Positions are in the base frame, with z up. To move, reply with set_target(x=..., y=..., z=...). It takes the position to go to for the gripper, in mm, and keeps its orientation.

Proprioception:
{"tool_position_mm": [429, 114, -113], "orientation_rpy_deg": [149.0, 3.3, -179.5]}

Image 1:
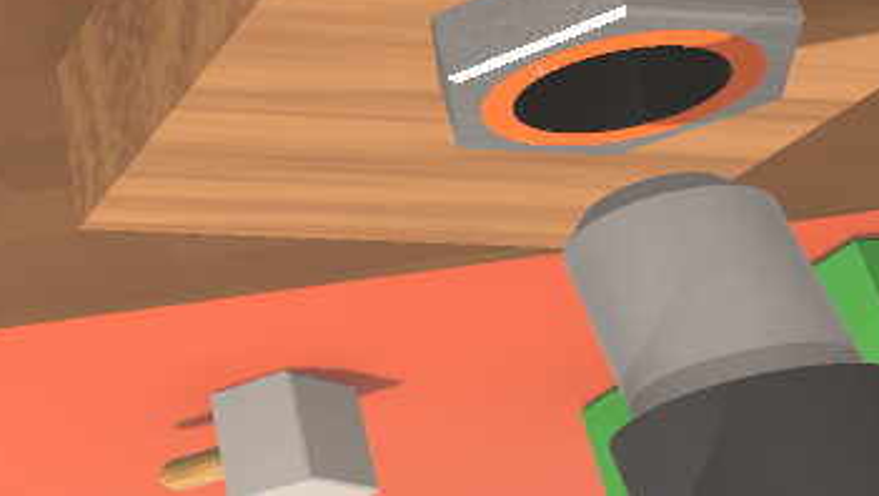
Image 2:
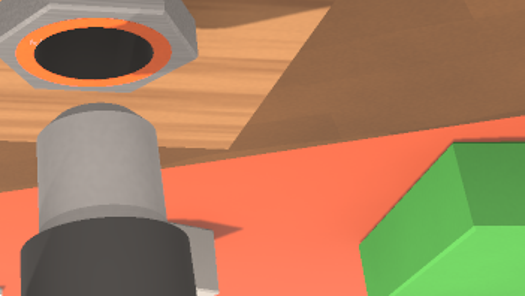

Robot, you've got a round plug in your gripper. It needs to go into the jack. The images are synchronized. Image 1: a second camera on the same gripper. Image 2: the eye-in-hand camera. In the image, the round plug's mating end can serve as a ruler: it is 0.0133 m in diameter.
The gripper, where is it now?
[429, 114, -113]
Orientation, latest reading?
[149.0, 3.3, -179.5]
